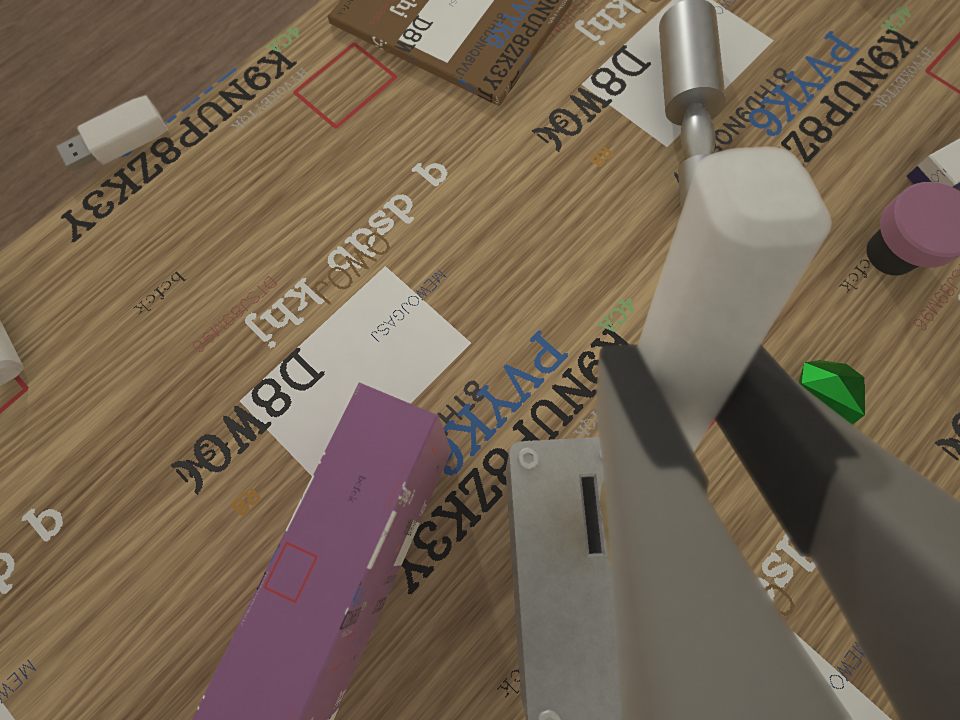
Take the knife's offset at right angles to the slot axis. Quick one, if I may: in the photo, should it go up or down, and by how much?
Up, 5.8 mm

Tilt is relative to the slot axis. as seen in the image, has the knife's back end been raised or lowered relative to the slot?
it's been raised.

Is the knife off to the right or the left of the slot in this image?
The right

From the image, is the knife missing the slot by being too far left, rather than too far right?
No

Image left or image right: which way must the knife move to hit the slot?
Image left
